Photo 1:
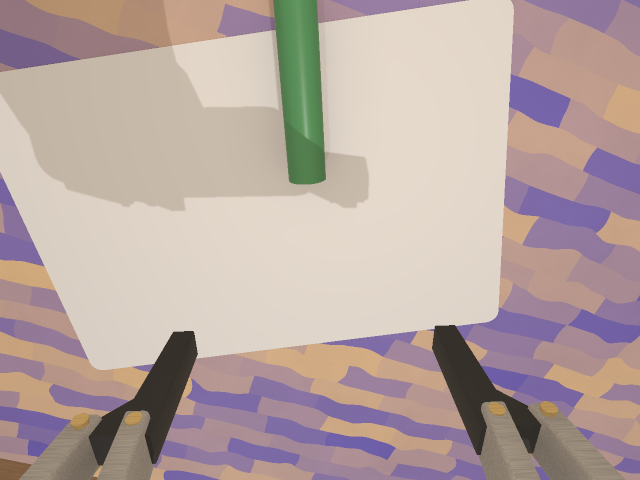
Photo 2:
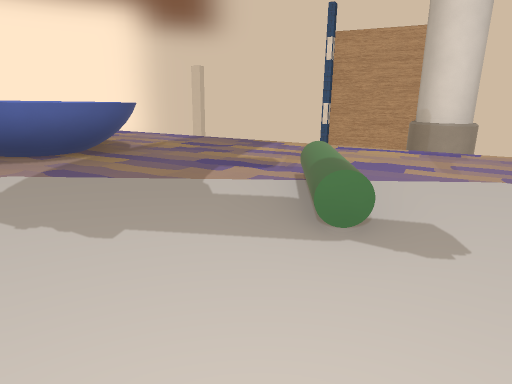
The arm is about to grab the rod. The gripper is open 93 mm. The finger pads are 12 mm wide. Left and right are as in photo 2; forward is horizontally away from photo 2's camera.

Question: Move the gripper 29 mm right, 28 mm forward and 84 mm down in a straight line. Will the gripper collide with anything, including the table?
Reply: No.
